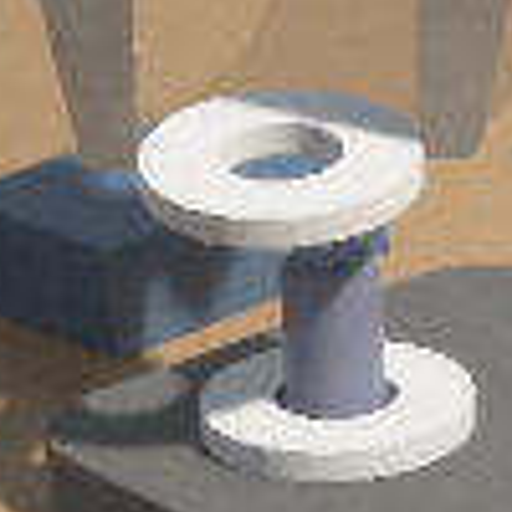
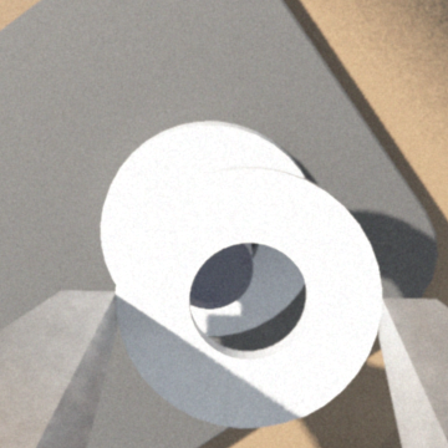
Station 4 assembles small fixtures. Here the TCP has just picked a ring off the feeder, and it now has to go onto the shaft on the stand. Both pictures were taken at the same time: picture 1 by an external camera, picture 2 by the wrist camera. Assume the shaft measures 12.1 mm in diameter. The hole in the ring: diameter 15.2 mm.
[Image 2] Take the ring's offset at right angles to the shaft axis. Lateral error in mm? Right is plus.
5.0 mm

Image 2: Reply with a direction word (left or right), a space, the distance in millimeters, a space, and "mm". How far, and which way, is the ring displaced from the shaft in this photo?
right 5.0 mm

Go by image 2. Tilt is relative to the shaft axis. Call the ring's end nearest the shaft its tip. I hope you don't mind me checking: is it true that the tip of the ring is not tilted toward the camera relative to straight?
Yes

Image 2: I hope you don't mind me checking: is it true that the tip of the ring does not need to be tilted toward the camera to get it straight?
No
